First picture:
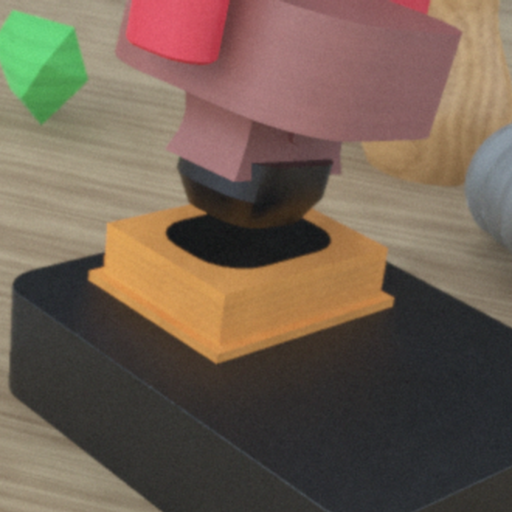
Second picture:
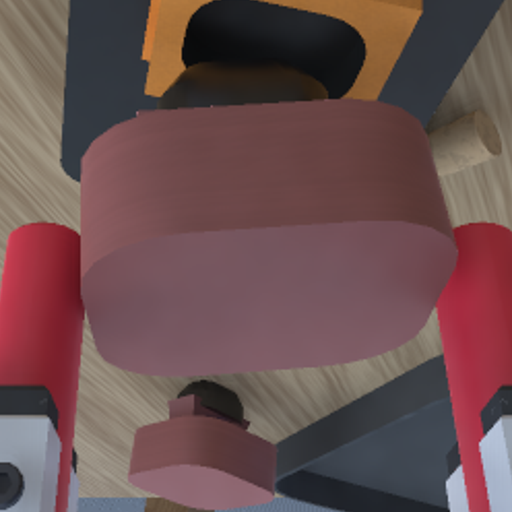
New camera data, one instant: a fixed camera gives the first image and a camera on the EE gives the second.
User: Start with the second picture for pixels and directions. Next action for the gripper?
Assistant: Tilt the held insert's back end 11° left and 2° toward the camera, pivoting on its leading end. Roll it 10° clockwise, as seen from its back end. Move the held insert 5.2 mm right and 1.8 mm toward the camera. Then guide it straight in.
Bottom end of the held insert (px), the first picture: (243,210)
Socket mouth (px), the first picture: (249,235)
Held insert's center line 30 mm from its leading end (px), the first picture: (287,53)
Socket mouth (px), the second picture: (272,55)
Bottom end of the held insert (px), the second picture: (238,90)
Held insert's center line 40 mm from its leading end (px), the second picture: (264,300)
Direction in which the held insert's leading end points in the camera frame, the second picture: [-0.08, -0.84, 0.54]
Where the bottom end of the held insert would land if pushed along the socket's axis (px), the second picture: (242,59)
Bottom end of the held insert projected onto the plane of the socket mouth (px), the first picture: (239,245)
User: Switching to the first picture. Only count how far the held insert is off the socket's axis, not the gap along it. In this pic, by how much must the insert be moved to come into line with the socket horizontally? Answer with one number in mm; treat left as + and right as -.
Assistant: -1.7 mm
